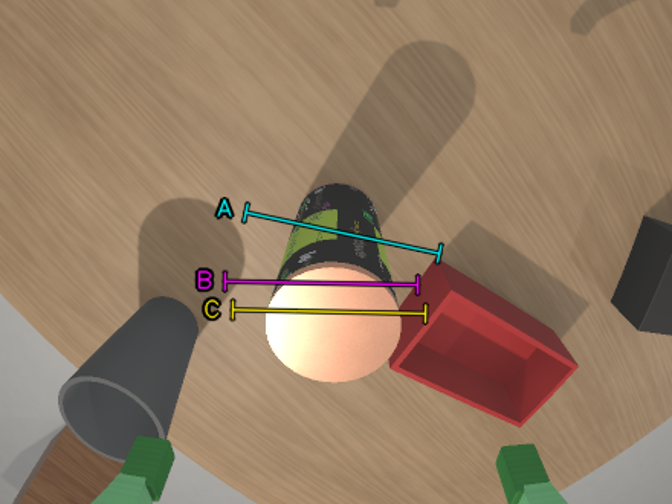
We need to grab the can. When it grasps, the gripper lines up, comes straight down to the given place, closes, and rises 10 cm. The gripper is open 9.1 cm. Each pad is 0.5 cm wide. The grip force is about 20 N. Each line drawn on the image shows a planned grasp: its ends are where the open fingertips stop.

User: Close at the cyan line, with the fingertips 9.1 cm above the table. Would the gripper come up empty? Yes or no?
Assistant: Yes
